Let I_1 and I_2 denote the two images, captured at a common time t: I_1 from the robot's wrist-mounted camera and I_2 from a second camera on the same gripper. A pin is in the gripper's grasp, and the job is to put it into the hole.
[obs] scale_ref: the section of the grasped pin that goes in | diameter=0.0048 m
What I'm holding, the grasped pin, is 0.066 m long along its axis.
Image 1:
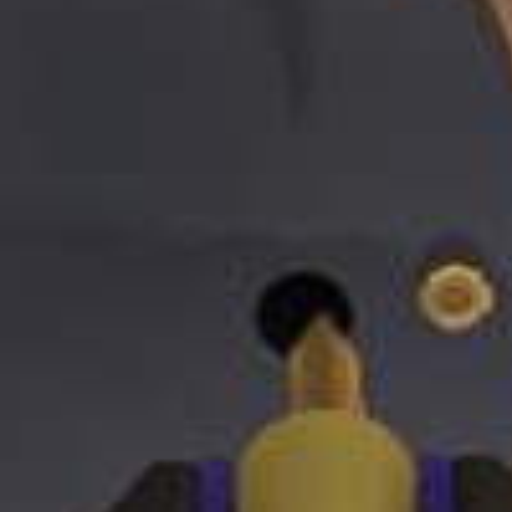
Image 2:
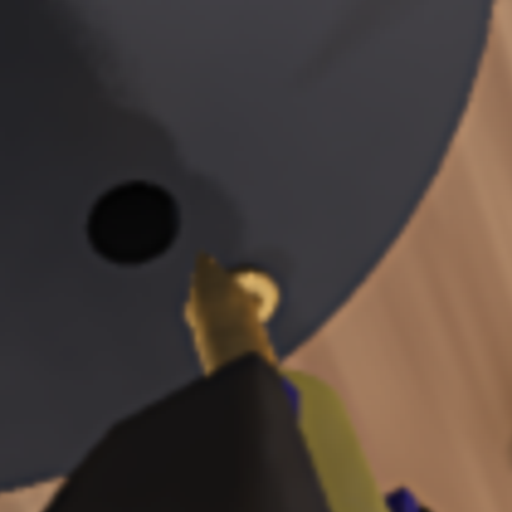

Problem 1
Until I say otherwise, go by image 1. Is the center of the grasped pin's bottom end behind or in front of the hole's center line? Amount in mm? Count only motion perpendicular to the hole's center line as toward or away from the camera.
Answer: in front, 4 mm
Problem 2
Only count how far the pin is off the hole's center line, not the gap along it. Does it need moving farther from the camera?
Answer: Yes.
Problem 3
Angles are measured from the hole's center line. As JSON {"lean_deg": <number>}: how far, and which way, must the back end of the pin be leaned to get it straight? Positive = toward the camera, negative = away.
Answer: {"lean_deg": 2}
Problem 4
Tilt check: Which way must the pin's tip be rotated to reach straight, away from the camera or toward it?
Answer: The tip must be rotated 2° away from the camera.
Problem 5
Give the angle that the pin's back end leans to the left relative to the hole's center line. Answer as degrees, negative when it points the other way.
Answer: 0
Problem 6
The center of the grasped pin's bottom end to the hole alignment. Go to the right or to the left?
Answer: left
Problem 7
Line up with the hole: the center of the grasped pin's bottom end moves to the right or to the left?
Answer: left
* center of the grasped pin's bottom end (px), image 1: [322, 317]
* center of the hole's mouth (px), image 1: [303, 316]
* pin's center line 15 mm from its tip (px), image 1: [324, 425]
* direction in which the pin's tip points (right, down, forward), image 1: [0.01, -0.54, 0.84]
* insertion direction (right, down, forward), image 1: [0.01, -0.51, 0.86]
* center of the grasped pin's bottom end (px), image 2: [201, 255]
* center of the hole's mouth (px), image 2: [134, 224]
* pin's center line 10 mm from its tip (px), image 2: [228, 331]
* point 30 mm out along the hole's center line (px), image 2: [222, 453]
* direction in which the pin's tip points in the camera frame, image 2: [-0.20, -0.61, 0.76]
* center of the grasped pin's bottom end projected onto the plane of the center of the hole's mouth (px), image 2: [180, 205]
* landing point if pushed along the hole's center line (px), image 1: [321, 273]
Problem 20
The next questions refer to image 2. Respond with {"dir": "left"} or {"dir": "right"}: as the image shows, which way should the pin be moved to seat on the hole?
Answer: {"dir": "left"}
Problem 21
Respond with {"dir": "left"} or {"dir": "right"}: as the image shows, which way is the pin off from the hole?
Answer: {"dir": "right"}
